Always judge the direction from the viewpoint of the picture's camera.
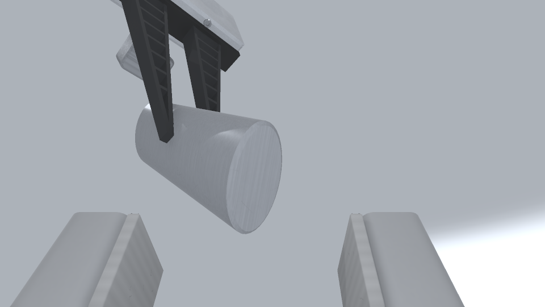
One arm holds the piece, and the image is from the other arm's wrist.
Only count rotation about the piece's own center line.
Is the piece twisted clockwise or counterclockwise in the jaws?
counterclockwise
